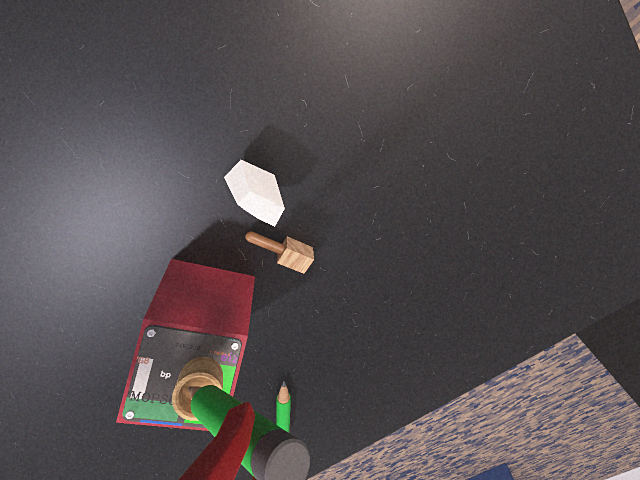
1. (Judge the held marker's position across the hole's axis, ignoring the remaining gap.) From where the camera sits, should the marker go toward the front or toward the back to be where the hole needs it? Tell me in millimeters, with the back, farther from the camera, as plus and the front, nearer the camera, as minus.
+6.2 mm
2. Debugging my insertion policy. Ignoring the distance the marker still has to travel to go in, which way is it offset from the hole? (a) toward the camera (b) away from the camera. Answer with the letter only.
a
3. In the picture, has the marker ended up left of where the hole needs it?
Yes
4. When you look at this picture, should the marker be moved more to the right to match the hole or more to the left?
right
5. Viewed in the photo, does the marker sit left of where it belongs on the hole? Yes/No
Yes
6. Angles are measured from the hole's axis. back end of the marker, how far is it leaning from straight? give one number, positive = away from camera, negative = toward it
-12°
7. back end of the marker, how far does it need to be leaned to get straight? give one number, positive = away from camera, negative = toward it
+12°
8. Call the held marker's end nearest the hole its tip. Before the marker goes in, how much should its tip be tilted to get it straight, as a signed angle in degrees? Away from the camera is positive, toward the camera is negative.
-12°
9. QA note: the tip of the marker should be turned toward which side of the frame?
Right
